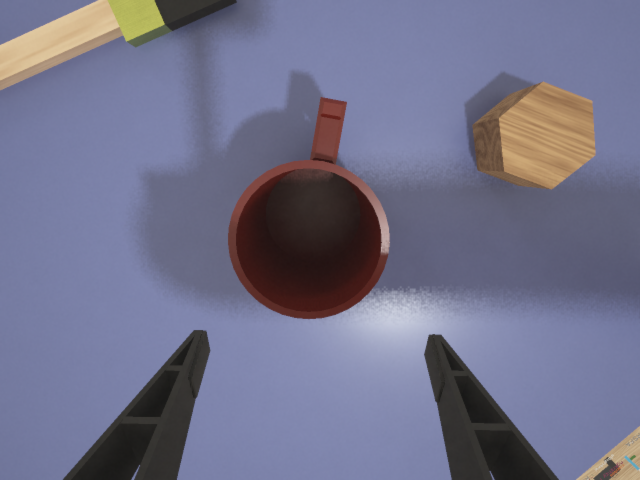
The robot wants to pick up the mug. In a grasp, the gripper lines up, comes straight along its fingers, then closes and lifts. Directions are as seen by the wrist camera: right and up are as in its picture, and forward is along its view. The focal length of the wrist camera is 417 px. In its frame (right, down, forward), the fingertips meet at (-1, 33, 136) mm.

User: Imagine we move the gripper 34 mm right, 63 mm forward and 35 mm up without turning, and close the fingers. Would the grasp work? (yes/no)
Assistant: yes

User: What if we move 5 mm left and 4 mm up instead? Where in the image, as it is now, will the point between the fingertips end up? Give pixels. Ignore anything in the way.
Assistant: (302, 331)

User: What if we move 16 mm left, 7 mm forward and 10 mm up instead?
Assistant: (271, 308)
